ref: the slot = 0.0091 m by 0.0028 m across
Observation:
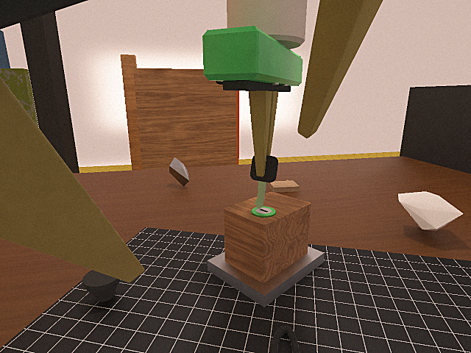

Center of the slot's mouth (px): [263, 210]
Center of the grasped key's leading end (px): [258, 208]
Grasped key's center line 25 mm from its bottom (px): [262, 181]
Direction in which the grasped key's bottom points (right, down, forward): [-0.13, 0.99, 0.11]
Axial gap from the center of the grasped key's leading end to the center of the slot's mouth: 1.5 mm
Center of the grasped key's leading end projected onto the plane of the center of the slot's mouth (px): [258, 209]
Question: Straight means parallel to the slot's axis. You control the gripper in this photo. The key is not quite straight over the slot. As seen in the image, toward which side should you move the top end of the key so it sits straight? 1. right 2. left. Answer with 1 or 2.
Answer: 2
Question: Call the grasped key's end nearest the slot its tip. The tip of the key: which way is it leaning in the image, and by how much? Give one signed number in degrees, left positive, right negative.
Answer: 6°
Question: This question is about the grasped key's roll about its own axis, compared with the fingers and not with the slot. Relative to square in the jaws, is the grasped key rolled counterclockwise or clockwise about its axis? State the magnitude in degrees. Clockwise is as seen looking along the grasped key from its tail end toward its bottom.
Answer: Unclear from this view: probably between 7° clockwise and 44° counterclockwise. A closer look or another angle would help.
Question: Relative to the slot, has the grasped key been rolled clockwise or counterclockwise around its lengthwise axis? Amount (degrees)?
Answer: Can't tell exactly from this view: somewhere between 1° counterclockwise and 52° counterclockwise. I'd look again from closer, or from another side.
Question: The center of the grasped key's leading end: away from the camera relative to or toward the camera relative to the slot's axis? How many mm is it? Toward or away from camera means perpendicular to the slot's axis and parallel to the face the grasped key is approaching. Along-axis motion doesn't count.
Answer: Unclear from this view: probably between 4.0 mm toward and 7.0 mm away. A closer look or another angle would help.
